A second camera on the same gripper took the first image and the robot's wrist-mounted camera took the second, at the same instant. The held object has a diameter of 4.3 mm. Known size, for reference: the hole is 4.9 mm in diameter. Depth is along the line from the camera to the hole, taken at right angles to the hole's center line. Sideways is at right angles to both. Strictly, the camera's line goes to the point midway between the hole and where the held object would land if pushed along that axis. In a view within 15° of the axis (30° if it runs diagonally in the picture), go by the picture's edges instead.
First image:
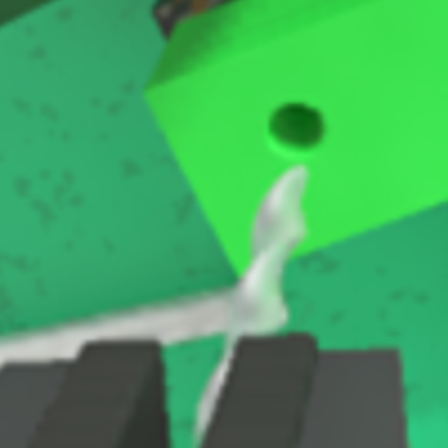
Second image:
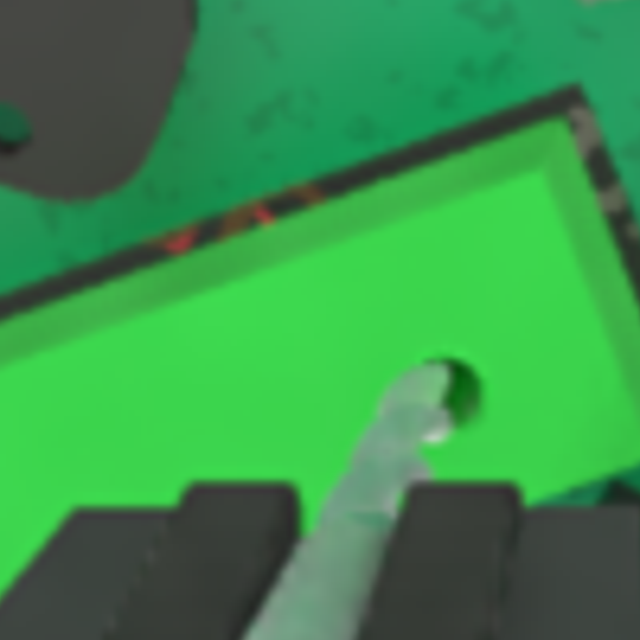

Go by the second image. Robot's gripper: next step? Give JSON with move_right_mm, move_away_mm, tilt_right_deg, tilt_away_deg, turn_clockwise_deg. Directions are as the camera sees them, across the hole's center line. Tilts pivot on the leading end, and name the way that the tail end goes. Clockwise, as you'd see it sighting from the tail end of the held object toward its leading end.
{"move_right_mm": 1.1, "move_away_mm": 1.8, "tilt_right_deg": 0, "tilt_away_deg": 7, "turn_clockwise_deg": 0}
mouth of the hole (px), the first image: (295, 130)
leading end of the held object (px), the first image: (291, 185)
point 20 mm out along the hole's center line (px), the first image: (266, 242)
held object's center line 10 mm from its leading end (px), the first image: (272, 256)
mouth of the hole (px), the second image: (444, 394)
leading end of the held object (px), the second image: (425, 395)
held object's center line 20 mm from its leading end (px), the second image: (384, 481)
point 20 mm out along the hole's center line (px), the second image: (392, 515)
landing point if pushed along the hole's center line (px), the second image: (440, 362)
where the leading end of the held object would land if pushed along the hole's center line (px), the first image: (300, 152)
